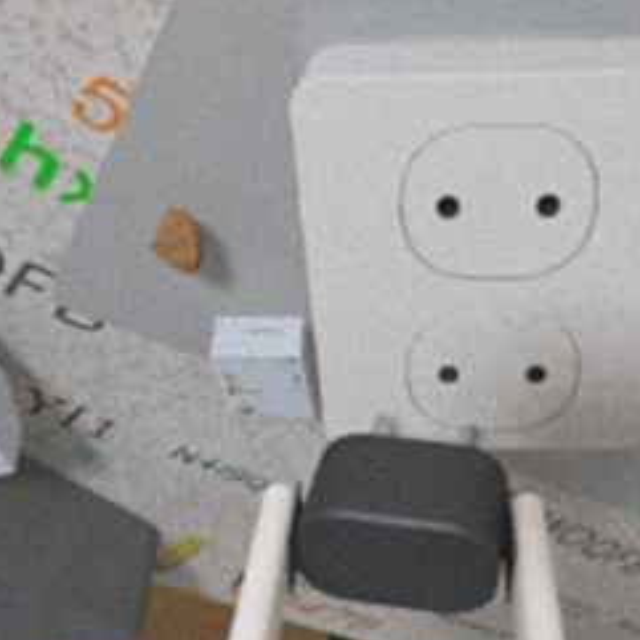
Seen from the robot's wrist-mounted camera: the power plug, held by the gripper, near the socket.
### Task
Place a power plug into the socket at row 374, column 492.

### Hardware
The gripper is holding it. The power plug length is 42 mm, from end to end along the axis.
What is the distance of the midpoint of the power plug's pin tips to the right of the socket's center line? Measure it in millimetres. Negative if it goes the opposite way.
-14.7
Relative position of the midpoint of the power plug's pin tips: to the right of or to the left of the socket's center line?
Left
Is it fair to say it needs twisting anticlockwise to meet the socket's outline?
Yes
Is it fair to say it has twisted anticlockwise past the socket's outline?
No
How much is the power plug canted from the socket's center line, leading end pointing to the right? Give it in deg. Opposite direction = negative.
6.6
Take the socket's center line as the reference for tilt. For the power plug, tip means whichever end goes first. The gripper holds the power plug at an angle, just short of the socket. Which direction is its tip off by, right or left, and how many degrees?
Right, 6.6 degrees
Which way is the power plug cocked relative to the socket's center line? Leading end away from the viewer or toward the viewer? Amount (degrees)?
Toward, 3.3°
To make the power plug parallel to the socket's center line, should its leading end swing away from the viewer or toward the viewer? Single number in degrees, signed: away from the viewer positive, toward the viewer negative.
3.3
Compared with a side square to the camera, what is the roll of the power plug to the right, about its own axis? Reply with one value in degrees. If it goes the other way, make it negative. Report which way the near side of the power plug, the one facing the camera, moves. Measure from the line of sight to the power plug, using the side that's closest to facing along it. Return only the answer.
-7.3
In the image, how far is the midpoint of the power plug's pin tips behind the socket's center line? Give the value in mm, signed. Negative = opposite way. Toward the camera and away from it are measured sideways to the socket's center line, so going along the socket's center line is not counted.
9.5
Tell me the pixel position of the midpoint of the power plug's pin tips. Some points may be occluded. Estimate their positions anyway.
(425, 425)
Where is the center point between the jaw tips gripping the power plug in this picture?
(403, 511)
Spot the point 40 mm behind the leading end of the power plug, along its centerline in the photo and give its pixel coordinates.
(396, 559)
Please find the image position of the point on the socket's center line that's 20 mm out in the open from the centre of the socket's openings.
(496, 427)
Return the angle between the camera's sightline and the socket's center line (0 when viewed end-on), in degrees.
31.5°
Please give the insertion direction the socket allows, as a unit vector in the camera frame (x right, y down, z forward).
[0.04, -0.60, 0.80]
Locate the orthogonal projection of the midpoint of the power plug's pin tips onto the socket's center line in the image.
(493, 387)
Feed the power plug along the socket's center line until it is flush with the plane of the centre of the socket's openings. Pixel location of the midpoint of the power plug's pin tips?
(426, 412)
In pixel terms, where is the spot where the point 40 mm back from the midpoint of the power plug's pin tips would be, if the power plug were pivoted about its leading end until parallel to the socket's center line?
(420, 551)
